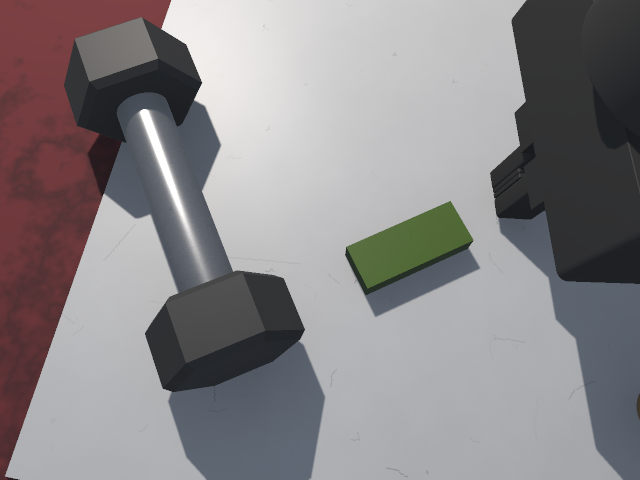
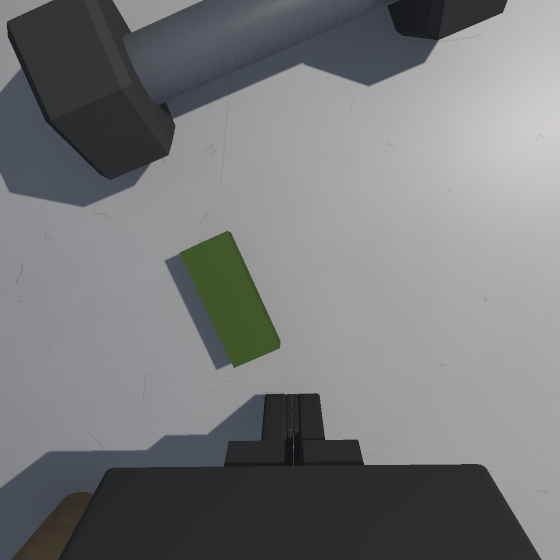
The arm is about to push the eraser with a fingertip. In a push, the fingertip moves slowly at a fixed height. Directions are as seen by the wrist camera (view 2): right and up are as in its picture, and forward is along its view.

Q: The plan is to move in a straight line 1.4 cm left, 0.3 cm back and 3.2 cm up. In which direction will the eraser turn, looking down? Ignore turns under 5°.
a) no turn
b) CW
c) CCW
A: a

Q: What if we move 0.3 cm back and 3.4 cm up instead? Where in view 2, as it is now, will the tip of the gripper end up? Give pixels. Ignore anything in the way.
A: (292, 337)

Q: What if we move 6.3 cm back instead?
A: (299, 482)
